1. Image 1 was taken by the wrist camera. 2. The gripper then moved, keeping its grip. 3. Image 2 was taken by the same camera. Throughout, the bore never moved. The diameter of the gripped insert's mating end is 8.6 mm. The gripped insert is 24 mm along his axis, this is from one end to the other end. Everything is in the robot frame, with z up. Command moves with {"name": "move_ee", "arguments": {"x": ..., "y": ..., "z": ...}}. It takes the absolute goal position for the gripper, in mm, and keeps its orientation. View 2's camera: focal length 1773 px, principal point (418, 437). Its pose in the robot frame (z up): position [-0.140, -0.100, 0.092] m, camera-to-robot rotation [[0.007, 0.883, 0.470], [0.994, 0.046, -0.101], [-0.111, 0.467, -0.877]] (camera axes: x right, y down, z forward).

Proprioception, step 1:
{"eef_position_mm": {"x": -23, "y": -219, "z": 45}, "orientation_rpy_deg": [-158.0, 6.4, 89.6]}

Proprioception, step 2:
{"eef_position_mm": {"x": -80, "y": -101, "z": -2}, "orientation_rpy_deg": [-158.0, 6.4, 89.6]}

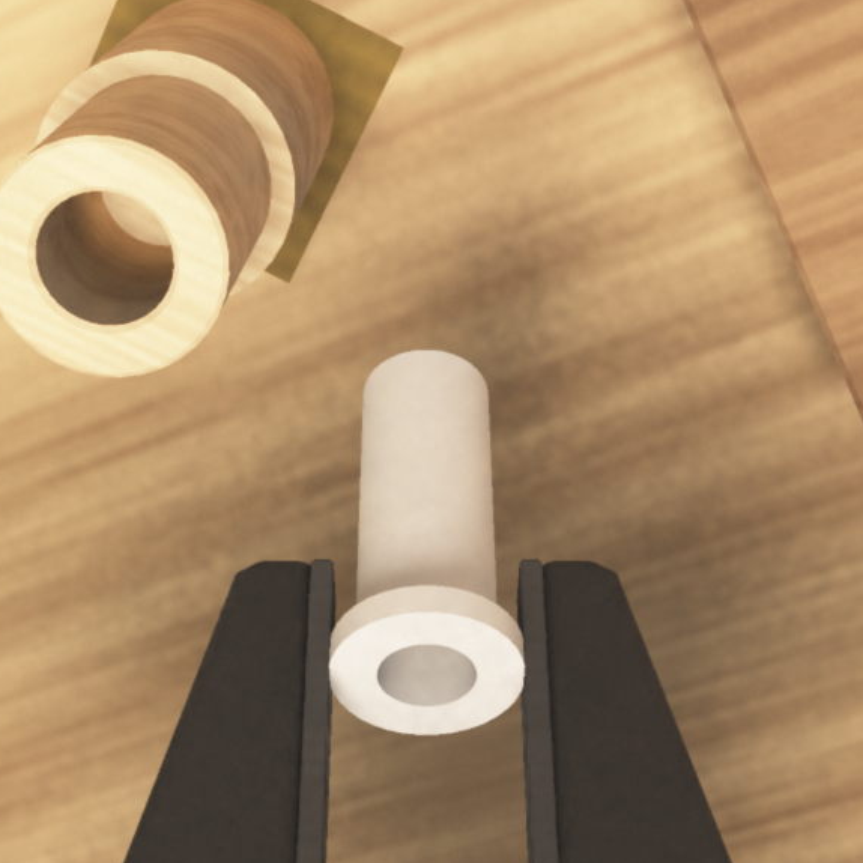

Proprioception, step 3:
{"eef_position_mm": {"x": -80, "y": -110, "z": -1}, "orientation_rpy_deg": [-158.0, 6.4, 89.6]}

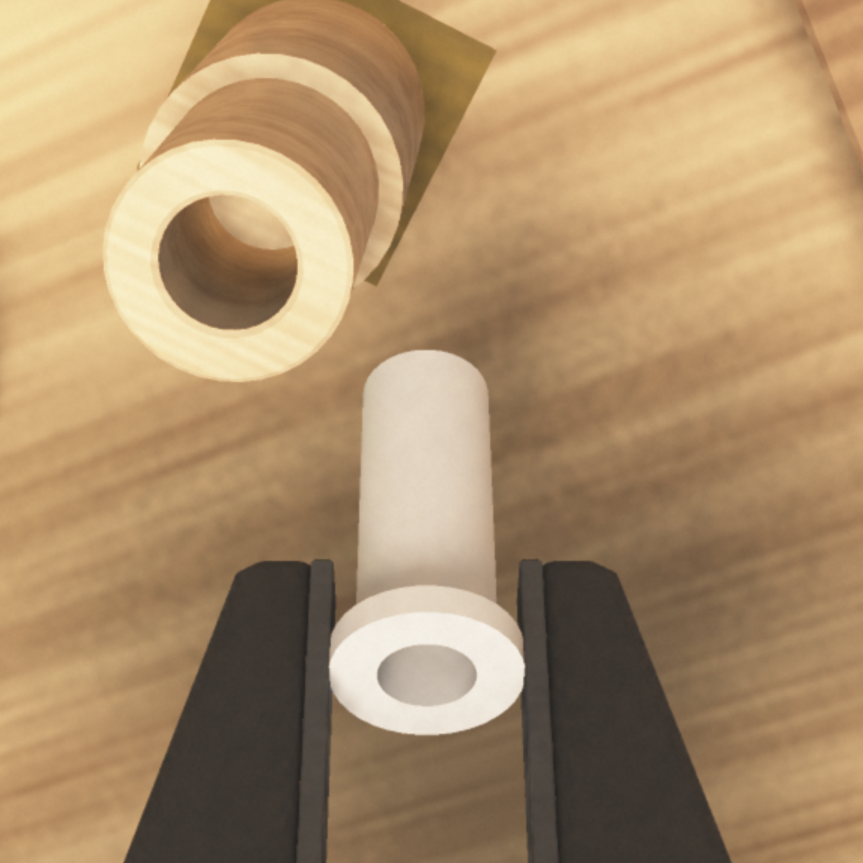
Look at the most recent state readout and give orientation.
[-158.0, 6.4, 89.6]
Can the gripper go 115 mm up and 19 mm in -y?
{"name": "move_ee", "arguments": {"x": -80, "y": -129, "z": 114}}
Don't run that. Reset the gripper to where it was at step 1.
{"name": "move_ee", "arguments": {"x": -23, "y": -219, "z": 45}}
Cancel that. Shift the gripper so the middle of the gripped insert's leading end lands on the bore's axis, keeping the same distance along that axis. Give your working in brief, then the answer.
Now at {"x": -80, "y": -110, "z": -1}
Move by {"x": -6, "y": -15, "z": 0}
x: -80 - 6 = -86
y: -110 - 15 = -125
z: -1 + 0 = -1
Answer: {"name": "move_ee", "arguments": {"x": -86, "y": -125, "z": -1}}
